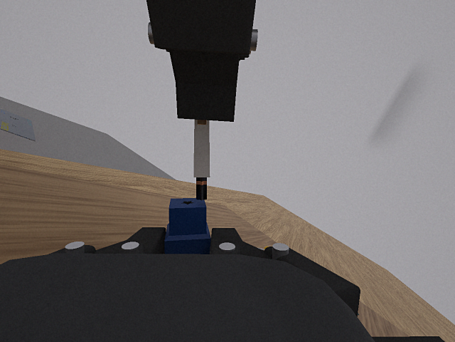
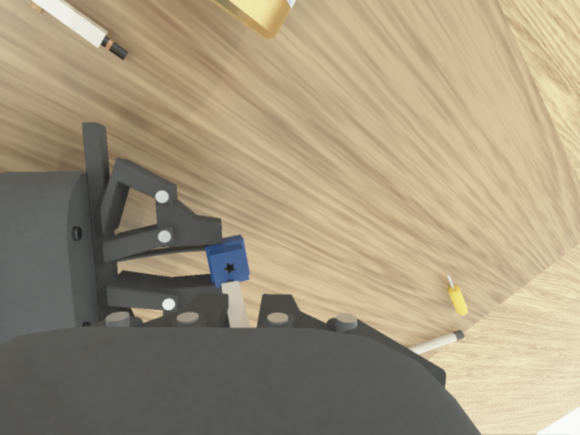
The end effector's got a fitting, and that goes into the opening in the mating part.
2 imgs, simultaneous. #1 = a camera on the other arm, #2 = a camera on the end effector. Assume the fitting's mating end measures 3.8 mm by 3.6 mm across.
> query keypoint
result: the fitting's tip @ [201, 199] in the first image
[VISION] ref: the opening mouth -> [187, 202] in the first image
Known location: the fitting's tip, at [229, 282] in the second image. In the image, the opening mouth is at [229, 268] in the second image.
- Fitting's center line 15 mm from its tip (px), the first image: [201, 158]
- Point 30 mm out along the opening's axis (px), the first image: [187, 118]
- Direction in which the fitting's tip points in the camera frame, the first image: [-0.02, 0.99, 0.15]
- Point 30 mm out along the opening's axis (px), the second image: [237, 295]
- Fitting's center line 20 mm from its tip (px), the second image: [233, 301]
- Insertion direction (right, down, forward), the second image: [-0.25, -0.11, 0.96]
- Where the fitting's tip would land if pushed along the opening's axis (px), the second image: [229, 281]
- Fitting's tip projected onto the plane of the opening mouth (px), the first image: [201, 203]

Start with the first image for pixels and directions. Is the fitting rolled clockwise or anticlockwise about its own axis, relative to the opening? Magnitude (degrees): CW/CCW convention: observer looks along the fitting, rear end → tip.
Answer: Clockwise, 4°

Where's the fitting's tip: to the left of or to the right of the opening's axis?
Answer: Right

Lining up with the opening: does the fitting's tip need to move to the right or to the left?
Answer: Left

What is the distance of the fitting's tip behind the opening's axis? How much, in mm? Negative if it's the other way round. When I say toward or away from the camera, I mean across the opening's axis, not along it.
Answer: -1.1

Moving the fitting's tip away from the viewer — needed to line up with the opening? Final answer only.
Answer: Yes

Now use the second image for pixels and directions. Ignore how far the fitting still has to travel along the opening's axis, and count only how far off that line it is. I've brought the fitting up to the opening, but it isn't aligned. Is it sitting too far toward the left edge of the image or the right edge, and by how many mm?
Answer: The left edge, 1.5 mm

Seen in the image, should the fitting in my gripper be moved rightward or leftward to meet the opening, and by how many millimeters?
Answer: Rightward, 1.5 mm
